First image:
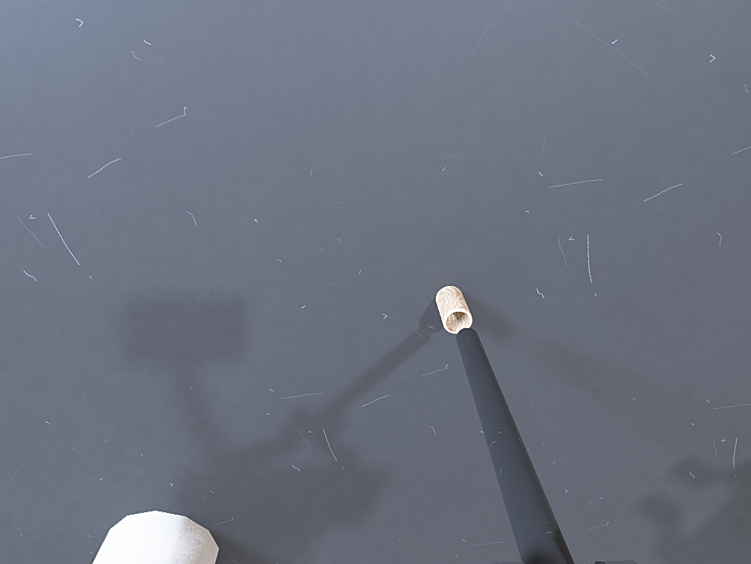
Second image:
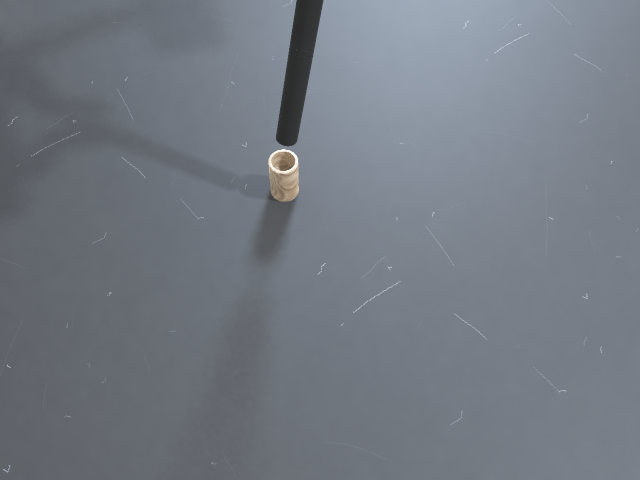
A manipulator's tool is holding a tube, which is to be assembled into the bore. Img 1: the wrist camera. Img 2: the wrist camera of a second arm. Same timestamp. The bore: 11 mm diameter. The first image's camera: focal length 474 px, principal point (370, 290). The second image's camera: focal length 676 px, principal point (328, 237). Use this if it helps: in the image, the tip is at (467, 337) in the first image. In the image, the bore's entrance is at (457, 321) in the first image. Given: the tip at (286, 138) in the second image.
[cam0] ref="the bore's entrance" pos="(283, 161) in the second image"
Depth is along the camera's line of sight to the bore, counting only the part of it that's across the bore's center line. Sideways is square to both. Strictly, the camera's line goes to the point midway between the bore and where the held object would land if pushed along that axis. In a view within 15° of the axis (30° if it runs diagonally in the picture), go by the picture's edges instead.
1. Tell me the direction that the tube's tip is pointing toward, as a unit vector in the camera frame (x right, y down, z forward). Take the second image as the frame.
[-0.17, 0.61, 0.78]
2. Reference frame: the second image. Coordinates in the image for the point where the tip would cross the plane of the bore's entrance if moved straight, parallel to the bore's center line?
(287, 161)
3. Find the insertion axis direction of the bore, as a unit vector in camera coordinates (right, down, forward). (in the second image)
[-0.03, 0.49, 0.87]
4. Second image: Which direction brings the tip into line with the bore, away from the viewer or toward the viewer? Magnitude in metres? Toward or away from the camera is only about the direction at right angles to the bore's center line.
away, 0.0002 m
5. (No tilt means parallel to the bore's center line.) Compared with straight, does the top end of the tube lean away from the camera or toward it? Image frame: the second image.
away
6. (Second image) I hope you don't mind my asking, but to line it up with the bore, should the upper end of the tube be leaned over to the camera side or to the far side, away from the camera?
Camera side
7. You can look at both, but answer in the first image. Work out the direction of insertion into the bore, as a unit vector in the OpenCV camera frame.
[-0.02, -0.45, 0.89]
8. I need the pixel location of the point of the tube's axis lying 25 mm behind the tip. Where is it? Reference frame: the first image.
(476, 363)
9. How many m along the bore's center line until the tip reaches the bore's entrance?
0.0164 m
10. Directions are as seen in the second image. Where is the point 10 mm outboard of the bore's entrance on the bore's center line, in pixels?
(282, 147)
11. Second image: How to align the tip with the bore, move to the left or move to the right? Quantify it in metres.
left, 0.0019 m
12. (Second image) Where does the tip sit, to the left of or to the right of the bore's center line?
right
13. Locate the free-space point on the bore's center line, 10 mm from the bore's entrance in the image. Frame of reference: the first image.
(462, 333)
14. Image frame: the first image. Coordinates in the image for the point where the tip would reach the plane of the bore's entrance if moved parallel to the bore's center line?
(459, 318)
